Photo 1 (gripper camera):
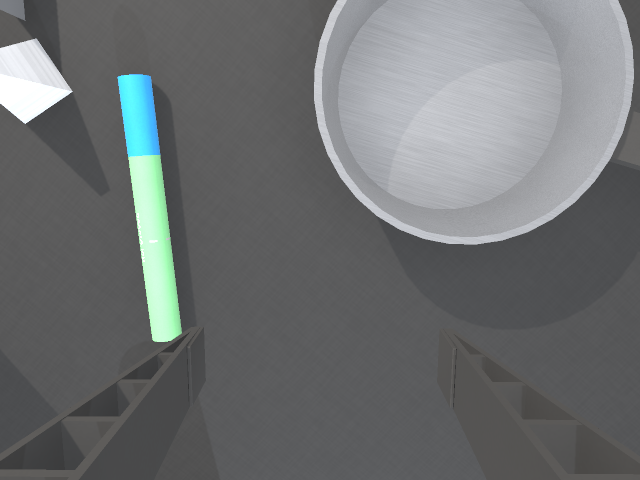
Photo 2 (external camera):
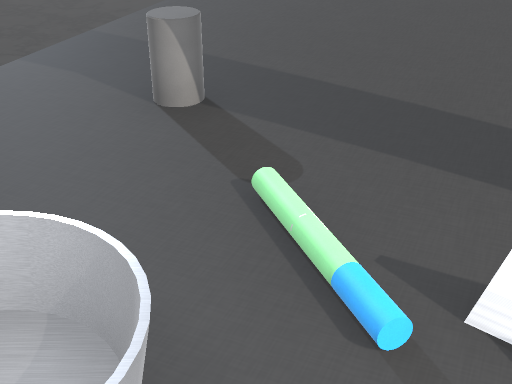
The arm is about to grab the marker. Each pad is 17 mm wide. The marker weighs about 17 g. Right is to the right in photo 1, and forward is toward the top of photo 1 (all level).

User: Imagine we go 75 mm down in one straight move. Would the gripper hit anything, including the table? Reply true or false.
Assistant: false
